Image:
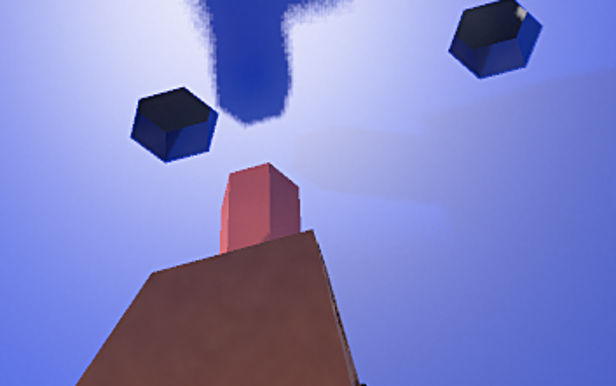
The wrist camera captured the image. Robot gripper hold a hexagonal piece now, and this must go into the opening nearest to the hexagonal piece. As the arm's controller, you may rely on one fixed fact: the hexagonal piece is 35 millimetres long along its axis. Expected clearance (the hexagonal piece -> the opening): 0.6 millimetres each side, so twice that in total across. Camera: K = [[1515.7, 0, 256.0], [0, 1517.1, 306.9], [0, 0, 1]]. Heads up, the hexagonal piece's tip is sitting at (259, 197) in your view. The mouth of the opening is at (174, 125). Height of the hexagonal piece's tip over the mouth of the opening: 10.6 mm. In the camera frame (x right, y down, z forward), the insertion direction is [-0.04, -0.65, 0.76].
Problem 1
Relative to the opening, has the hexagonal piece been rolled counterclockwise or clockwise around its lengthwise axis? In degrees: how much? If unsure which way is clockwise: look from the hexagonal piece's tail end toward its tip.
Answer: 1° counterclockwise
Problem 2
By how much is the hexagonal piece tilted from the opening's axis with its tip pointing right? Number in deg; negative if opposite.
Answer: 2
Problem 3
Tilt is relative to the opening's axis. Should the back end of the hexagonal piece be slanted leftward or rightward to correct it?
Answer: It should be slanted rightward.
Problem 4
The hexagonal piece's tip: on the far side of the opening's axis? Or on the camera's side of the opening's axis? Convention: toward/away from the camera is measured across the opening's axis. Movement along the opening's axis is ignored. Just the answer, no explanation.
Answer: Far side
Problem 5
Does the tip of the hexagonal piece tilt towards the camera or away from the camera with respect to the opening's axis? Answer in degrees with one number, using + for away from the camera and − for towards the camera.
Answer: 8
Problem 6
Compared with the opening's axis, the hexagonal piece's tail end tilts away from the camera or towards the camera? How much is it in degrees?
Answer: 8° towards
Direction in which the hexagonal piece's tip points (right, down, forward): [0.00, -0.55, 0.84]
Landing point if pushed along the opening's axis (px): (256, 138)
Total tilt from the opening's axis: 8°
